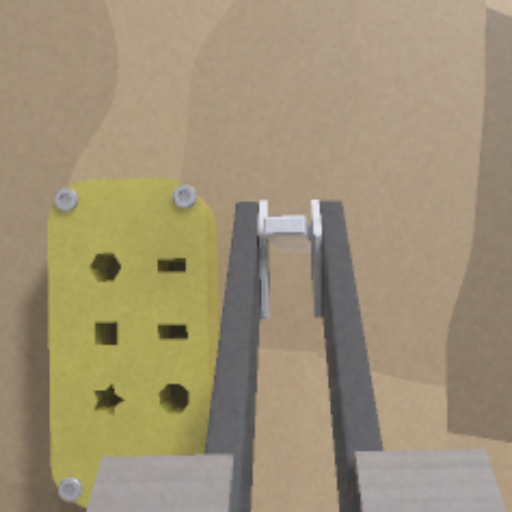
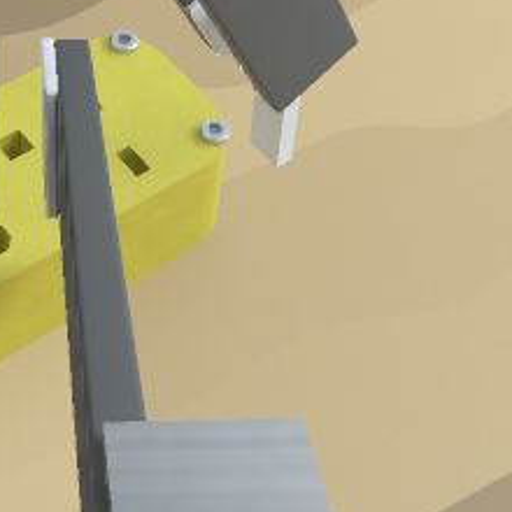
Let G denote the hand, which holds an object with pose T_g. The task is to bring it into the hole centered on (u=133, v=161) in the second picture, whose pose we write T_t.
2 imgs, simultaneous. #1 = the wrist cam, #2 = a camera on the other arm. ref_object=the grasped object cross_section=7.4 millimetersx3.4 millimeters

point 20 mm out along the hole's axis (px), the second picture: [136, 98]
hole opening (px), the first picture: [171, 265]
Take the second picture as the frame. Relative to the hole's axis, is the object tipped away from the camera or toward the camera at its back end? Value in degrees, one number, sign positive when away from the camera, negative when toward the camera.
1.7
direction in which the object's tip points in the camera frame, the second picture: [0.05, 0.66, 0.75]
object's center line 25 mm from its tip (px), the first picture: [293, 237]
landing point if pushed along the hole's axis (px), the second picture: [249, 273]
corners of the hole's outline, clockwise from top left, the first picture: [157, 259], [185, 258], [185, 272], [157, 272]
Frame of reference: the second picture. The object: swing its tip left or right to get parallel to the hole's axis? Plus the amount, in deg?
left, 1.7°
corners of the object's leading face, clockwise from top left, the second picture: [253, 144], [263, 138], [287, 160], [277, 166]
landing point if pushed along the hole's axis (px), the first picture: [303, 255]
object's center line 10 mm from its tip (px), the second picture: [274, 113]
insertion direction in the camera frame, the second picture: [0.02, 0.64, 0.77]
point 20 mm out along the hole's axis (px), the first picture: [159, 261]
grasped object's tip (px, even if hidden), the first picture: [301, 245]
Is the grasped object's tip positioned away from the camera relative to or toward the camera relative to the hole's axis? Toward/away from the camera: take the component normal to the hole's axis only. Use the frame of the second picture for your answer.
toward
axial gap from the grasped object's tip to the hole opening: 3.77 cm
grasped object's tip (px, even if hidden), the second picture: [270, 152]
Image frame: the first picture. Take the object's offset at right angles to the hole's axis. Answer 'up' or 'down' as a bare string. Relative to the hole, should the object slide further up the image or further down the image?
down
